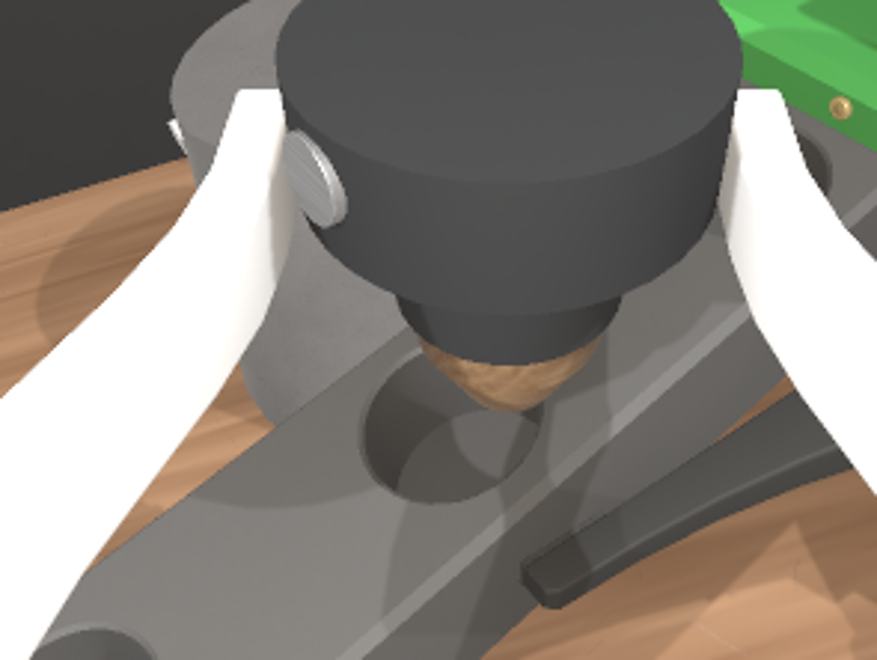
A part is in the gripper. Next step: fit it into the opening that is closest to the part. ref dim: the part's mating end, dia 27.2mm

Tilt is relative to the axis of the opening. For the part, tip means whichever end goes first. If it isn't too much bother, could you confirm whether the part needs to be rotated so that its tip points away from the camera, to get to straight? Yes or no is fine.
Yes

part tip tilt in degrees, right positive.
-13.6

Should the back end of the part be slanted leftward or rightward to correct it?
It should be slanted leftward.

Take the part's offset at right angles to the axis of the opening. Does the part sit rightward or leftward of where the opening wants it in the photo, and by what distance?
Rightward, 10 mm

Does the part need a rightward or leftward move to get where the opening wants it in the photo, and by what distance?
Leftward, 10 mm
